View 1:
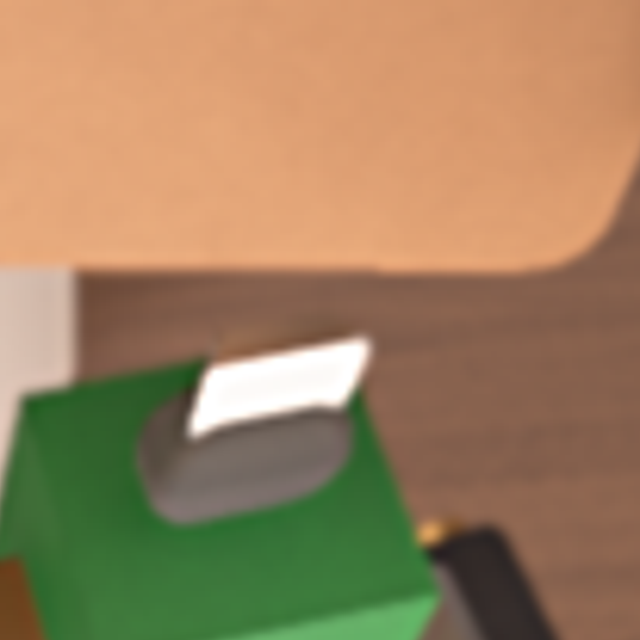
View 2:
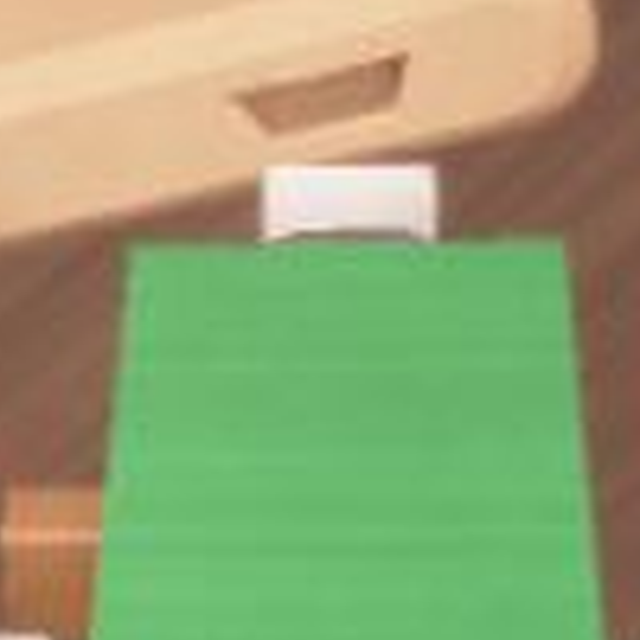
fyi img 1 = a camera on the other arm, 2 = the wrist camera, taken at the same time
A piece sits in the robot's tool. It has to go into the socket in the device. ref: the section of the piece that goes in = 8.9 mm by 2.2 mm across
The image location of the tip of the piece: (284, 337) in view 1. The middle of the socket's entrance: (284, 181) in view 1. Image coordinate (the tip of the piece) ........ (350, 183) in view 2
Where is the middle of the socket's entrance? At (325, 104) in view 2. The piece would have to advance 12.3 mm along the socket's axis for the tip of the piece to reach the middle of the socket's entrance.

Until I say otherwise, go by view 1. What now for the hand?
Tilt the piece's tail end 2° right, pivoting on its tip. Twist it 13° counterclockwise, as seen from its tail end. Shift the piece 2 mm left and 1 mm farther from the camera. Then slide it straight in.
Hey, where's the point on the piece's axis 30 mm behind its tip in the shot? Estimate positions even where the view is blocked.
(195, 573)
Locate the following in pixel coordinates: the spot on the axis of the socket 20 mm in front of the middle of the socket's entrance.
(232, 372)
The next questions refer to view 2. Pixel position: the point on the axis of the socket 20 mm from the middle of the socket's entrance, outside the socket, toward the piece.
(336, 301)
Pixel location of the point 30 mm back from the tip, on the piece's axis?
(349, 540)
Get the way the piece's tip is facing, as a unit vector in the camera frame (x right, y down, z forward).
[0.03, -0.66, 0.75]
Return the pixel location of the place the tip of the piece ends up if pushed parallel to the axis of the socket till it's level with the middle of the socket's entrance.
(343, 68)
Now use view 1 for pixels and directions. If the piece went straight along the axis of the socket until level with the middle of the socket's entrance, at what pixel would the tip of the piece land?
(319, 217)
